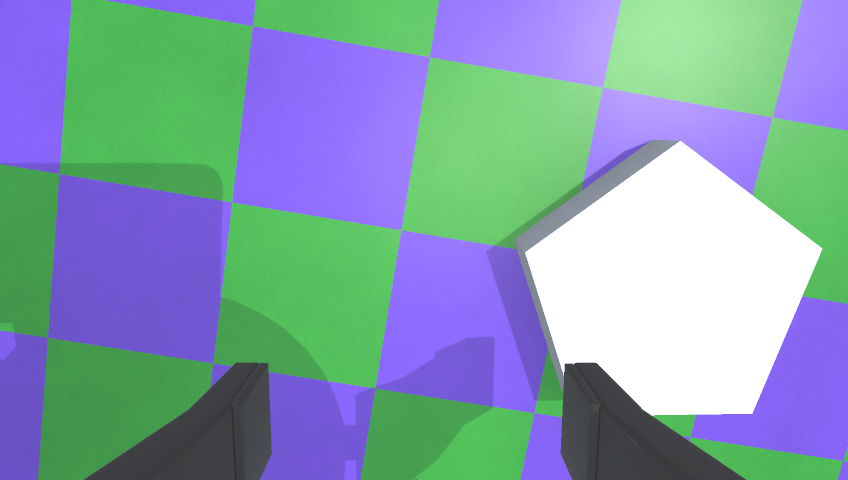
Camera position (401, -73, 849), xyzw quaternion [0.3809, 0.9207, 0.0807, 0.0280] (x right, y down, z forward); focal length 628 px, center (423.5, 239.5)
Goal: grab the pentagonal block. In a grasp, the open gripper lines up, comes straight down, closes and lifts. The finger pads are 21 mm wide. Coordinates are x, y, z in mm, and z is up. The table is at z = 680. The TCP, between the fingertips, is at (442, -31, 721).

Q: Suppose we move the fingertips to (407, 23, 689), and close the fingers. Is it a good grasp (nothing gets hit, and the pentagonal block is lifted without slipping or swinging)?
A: Yes.

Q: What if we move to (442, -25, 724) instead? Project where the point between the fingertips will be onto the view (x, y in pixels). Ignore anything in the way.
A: (437, 434)

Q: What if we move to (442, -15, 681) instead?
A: (457, 384)

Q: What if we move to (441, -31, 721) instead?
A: (420, 404)

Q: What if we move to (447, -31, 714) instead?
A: (401, 409)

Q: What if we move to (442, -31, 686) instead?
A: (416, 352)
